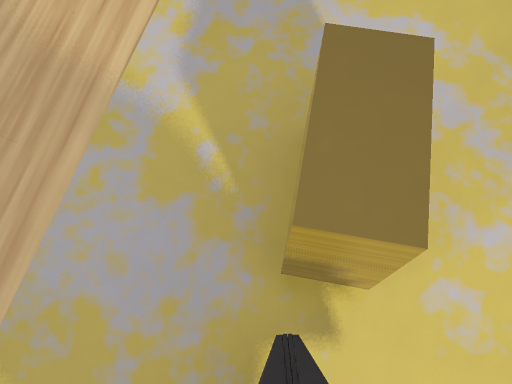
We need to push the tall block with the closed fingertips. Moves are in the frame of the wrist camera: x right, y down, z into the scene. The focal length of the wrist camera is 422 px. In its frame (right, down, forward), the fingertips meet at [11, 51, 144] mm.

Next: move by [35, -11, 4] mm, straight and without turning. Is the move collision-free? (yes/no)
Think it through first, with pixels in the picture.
Path of the gripper's tip: [287, 341] to [384, 307]
Height above the table: 12 mm to 12 mm
Nothing is in the way.
Answer: yes

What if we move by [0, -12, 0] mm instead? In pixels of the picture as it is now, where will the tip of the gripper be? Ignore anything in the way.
[287, 305]
